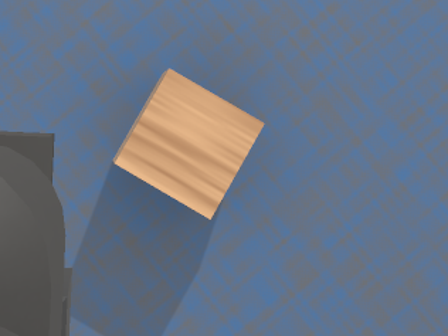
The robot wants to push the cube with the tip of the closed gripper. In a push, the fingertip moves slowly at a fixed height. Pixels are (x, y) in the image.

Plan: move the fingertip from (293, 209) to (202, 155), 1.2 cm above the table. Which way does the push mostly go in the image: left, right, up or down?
left

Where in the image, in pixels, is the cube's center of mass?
(185, 142)

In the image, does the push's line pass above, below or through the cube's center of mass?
Through it

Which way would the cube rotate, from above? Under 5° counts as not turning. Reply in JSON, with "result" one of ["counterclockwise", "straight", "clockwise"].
{"result": "straight"}
